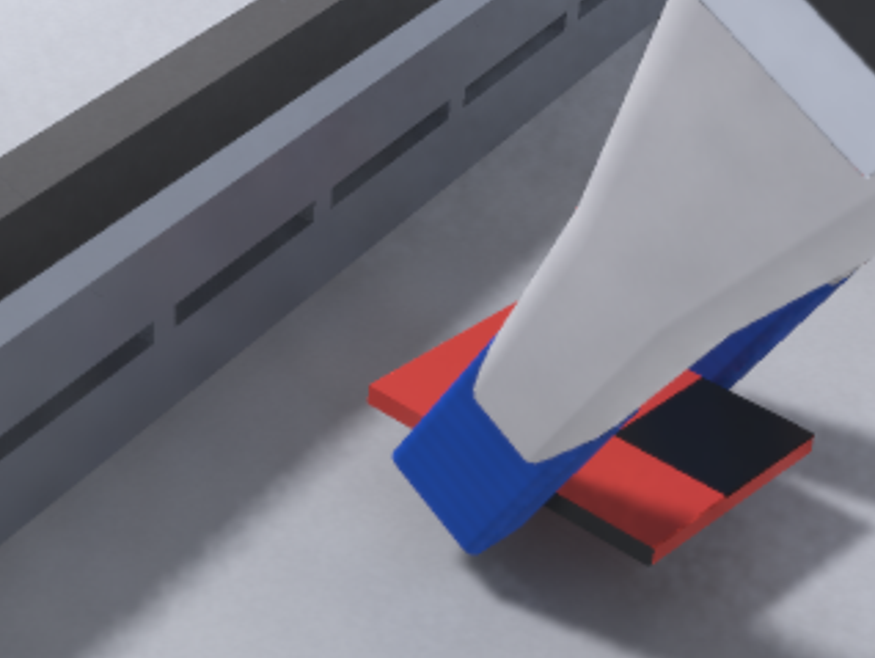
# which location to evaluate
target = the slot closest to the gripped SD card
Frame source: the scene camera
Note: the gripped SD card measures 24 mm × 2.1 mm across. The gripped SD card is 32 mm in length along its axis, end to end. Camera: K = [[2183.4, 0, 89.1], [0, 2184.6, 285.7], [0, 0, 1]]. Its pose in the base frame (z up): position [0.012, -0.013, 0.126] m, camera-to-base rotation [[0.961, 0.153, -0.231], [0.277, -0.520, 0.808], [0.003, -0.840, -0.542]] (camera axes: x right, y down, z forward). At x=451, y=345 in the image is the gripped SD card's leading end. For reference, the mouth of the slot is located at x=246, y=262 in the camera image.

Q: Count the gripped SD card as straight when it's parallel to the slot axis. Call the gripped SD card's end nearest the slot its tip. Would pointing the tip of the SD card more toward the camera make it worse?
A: No
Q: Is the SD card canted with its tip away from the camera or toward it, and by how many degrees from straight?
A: Tip away from the camera, 9°
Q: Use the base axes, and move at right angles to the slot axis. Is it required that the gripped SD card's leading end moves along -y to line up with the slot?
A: Yes
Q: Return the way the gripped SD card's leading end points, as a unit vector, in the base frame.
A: [-0.85, 0.53, -0.01]
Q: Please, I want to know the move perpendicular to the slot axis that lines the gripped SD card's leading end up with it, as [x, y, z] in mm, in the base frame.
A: [-1.7, -4.4, 3.8]
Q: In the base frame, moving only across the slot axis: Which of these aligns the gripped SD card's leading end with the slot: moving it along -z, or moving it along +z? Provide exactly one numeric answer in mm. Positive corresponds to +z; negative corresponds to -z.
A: 3.8
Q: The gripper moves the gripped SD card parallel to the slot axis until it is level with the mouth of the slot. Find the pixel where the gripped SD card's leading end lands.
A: x=271, y=274
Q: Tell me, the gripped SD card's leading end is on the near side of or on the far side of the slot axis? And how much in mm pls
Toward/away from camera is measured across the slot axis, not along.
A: 6.0 mm to the far side
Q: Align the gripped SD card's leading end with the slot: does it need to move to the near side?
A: Yes
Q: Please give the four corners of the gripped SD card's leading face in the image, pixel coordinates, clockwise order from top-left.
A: x=367, y=384, x=532, y=290, x=529, y=308, x=366, y=402
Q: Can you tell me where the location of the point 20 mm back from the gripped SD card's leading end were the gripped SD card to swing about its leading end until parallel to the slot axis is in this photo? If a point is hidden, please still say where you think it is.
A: x=644, y=420
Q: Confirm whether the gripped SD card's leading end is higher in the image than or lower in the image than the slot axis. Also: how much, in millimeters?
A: 0.3 mm lower
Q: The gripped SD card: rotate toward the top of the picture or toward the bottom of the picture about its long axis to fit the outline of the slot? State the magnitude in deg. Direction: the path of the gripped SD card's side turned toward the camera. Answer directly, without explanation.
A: 0 degrees
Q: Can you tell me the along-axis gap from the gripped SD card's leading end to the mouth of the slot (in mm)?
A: 20.6
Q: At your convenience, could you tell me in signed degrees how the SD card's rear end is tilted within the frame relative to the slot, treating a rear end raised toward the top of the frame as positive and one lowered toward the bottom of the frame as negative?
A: -6°
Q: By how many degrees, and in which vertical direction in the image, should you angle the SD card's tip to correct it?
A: 6° down
